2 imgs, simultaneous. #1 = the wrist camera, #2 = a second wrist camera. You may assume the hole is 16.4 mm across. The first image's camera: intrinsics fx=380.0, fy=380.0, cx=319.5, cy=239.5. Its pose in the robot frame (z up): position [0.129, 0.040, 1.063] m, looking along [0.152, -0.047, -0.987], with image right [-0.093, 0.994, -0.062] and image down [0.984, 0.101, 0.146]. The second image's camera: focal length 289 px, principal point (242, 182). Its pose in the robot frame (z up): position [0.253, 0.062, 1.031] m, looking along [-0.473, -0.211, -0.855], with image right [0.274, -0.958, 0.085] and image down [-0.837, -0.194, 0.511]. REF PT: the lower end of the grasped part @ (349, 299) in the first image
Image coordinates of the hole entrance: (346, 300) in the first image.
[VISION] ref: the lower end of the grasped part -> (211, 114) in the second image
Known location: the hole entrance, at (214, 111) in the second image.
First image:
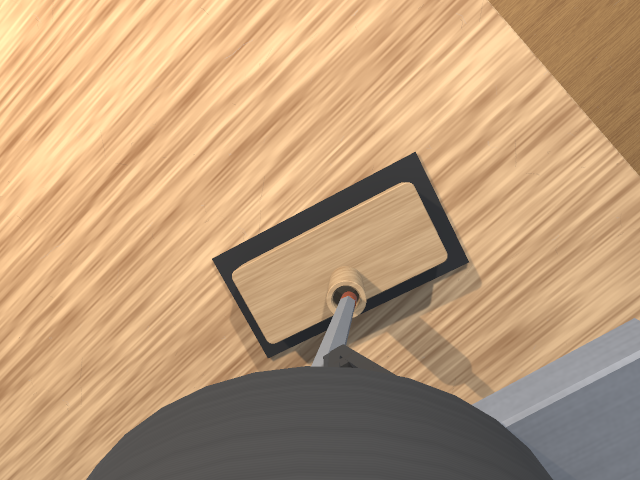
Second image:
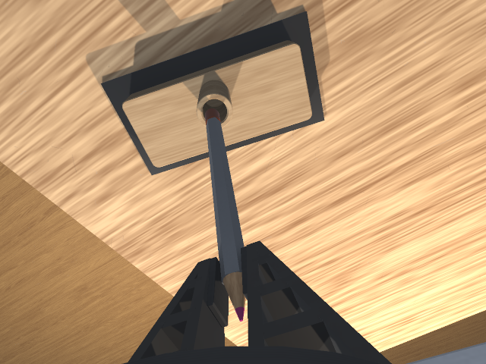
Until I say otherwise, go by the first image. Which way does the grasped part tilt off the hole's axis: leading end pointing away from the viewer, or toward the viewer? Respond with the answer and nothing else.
Away
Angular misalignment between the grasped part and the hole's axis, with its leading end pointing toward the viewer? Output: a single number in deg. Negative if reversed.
-6
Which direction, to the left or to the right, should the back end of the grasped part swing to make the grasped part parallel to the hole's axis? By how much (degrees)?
4 deg right
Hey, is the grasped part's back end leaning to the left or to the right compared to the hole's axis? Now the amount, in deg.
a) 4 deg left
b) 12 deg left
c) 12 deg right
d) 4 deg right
a
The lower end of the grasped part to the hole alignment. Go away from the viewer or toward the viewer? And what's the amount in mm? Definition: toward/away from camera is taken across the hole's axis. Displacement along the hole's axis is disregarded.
1 mm away
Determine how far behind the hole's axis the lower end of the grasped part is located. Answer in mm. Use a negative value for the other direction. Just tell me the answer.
-1
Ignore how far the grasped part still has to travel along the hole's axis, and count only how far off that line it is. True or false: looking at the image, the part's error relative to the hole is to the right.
True
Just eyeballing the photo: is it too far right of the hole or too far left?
It's too far right.
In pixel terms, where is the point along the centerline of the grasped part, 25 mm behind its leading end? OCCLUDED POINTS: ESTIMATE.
(346, 308)
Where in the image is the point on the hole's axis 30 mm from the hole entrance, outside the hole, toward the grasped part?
(346, 317)
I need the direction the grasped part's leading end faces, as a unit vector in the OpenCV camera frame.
[0.14, -0.04, 0.99]
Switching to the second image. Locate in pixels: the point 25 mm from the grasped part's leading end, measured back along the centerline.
(214, 132)
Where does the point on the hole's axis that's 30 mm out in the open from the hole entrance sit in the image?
(214, 127)
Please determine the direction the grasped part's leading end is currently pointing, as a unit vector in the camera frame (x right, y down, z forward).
[-0.14, -0.60, 0.79]
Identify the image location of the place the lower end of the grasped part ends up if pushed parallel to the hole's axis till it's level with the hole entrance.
(212, 113)
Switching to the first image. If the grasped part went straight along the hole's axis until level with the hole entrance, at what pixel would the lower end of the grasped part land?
(349, 298)
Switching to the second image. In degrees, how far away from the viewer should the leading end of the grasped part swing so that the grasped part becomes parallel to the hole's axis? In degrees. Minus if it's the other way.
+6
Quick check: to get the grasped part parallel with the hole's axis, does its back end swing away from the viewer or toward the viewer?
Toward
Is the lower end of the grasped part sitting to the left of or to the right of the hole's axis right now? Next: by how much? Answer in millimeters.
2 mm left
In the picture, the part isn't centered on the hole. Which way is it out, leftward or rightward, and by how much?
Leftward, 2 mm
